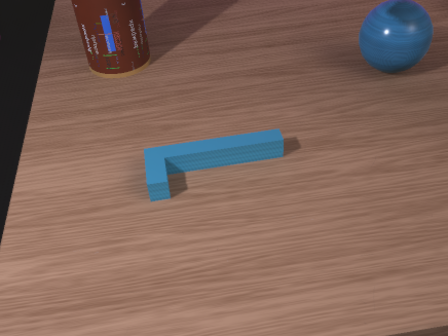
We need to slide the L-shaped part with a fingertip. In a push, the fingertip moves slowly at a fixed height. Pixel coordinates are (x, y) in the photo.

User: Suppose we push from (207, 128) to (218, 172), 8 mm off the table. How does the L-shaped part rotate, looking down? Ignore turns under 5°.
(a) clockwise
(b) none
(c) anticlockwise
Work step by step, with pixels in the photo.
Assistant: In the photo, it goes mostly down.
The center of mass is at (203, 158).
The push's line passes right of the center of mass.
Pushing down, right of the center of mass, turns it clockwise.
Answer: a
